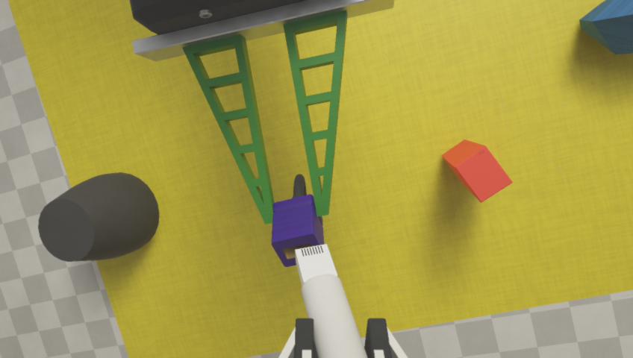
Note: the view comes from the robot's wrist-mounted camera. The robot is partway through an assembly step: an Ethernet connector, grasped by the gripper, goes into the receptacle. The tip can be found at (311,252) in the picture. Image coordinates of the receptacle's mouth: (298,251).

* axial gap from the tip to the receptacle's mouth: 11.8 mm
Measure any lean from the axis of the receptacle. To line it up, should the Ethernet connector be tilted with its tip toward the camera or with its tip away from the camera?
Tilt it 5° with its tip toward the camera.
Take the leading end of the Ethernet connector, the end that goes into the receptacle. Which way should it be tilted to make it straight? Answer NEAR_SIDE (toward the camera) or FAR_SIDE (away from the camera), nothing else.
NEAR_SIDE
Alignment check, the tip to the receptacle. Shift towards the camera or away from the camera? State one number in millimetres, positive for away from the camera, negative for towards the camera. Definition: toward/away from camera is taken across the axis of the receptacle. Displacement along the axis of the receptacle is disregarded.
14.2
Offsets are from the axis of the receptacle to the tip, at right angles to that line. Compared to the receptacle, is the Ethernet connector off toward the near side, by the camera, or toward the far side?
Toward the near side, 14.2 mm.
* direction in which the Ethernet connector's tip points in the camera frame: [-0.23, -0.60, 0.77]
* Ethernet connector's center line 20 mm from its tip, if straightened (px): (312,301)
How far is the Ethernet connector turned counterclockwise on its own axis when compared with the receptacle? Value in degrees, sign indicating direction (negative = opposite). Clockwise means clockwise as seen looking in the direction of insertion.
-17
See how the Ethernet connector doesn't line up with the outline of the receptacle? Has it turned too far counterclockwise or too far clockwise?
clockwise
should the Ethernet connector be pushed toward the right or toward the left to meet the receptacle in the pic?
toward the left
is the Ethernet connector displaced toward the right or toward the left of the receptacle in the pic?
toward the right
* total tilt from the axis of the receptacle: 12°
